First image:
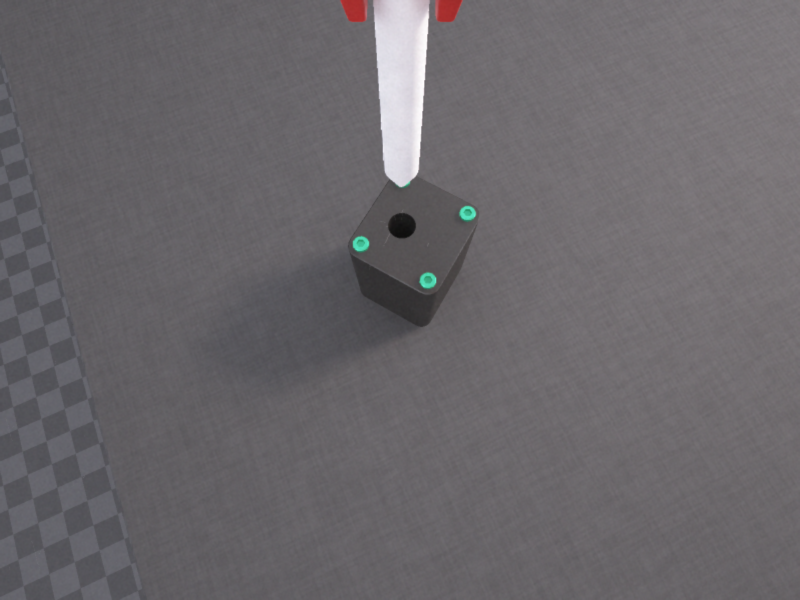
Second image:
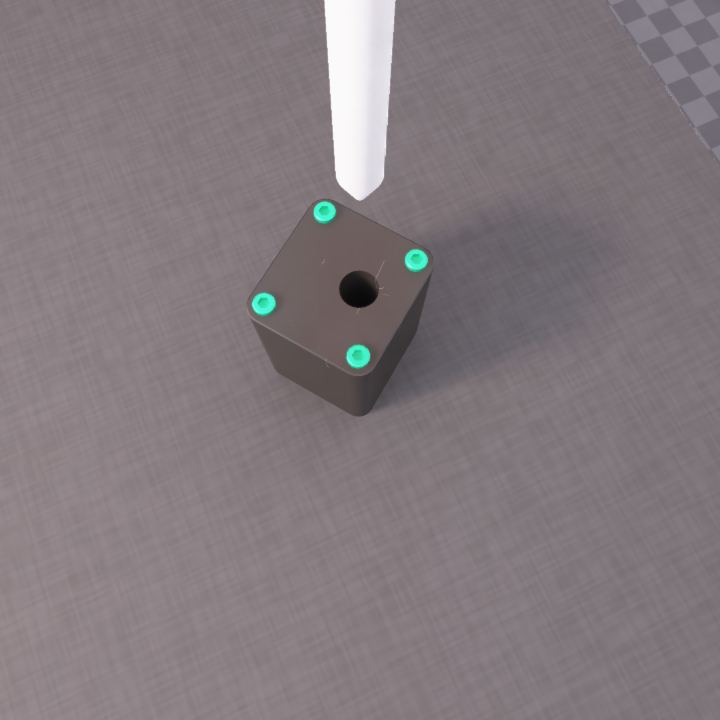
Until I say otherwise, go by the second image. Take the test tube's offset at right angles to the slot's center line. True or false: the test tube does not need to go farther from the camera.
True

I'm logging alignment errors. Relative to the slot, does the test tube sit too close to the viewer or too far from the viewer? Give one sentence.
It sits too far from the viewer.

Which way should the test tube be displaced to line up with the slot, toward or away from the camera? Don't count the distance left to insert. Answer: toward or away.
toward
